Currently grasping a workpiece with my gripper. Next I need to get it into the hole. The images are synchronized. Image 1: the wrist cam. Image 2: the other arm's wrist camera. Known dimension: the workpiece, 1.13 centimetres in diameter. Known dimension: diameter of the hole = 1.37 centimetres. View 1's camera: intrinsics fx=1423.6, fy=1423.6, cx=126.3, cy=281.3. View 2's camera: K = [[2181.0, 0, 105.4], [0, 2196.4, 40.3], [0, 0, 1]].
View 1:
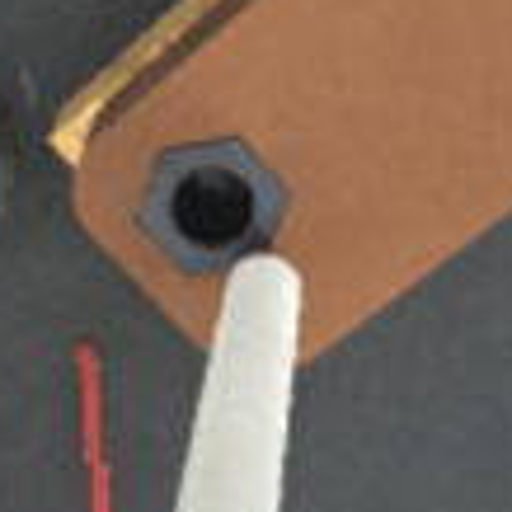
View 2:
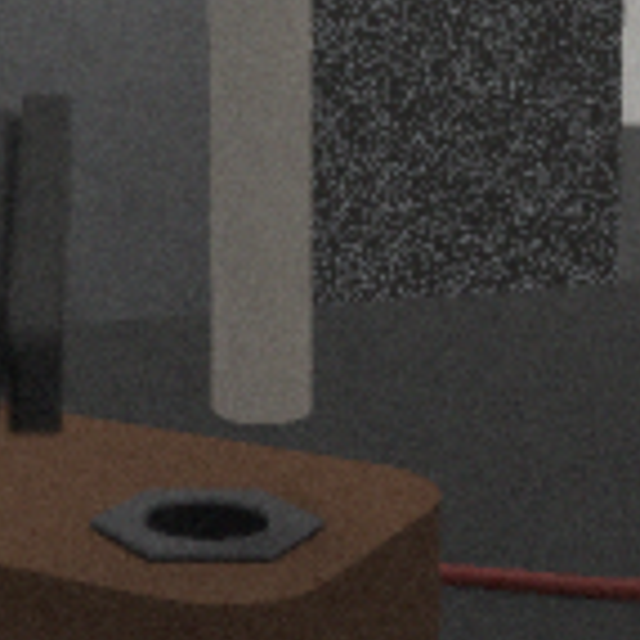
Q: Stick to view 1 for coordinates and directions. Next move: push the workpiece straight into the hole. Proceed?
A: No. Swing the workpiece's back end 4° to the right and 2° away from the viewer, pivoting on its tip. Move the workpiece 8.2 mm to the left and 9.7 mm toward the viewer. Then slide it straight in.
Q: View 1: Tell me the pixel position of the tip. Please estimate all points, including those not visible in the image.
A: (263, 288)
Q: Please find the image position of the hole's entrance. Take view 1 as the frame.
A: (212, 209)
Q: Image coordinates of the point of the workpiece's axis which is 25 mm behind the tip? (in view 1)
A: (252, 354)
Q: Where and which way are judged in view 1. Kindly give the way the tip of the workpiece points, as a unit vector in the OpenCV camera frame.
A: [0.15, -0.37, 0.92]
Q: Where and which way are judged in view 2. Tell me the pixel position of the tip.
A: (262, 406)
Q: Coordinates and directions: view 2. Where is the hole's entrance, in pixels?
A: (206, 518)
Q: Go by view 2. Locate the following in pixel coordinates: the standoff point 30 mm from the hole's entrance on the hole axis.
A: (207, 246)
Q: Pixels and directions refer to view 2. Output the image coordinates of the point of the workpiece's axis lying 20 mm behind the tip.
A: (261, 235)
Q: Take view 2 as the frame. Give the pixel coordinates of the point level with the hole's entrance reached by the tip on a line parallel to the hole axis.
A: (261, 488)
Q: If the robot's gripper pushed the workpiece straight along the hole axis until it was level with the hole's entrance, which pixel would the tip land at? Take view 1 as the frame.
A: (262, 265)
